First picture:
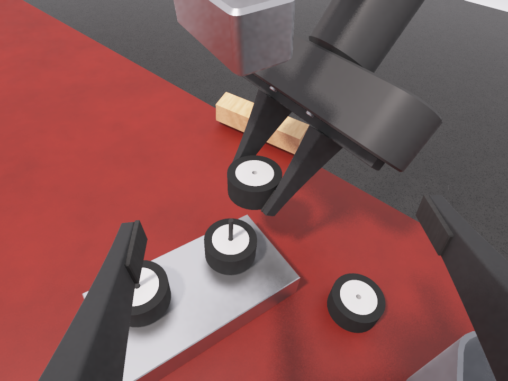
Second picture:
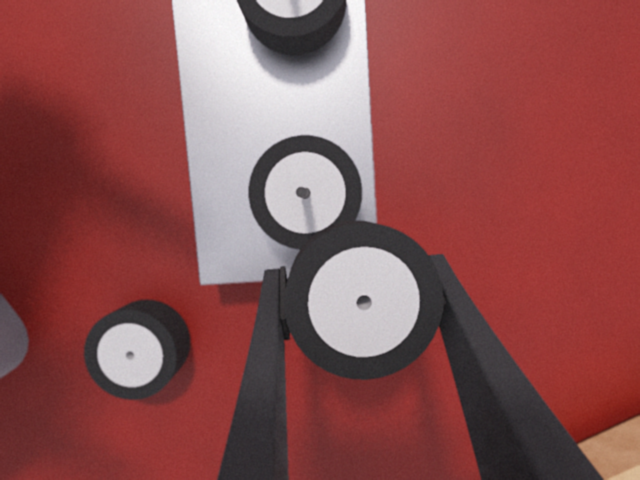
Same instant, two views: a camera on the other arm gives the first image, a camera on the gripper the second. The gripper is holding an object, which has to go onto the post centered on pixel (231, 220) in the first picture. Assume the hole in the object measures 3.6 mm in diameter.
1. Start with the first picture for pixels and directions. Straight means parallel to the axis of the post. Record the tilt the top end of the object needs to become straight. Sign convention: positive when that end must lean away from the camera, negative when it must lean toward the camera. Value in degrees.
-2°
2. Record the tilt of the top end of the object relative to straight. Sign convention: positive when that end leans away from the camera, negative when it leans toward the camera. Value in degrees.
2°
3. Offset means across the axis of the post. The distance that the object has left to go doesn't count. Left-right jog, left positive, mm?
14 mm
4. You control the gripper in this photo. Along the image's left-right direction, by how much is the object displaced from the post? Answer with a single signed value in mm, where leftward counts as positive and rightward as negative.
-14 mm
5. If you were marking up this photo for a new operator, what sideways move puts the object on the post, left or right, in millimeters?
Left, 14 mm
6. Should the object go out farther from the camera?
No
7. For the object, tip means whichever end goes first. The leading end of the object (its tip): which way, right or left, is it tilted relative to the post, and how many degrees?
Right, 2°
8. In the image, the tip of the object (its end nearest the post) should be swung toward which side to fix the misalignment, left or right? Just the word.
left
